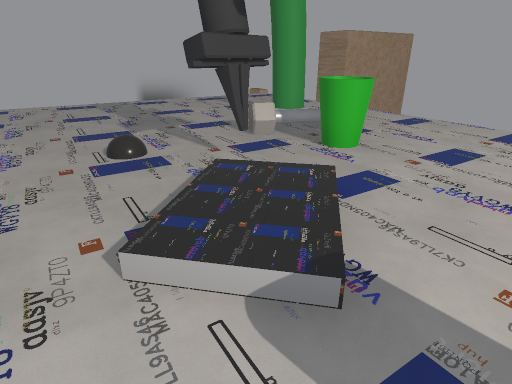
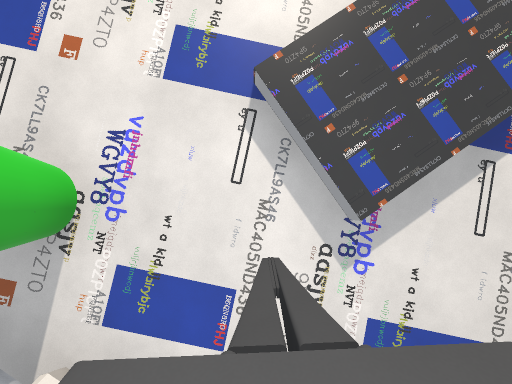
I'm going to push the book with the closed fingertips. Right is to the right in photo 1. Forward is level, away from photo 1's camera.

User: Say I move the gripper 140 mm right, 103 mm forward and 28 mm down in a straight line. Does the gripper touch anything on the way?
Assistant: Yes.
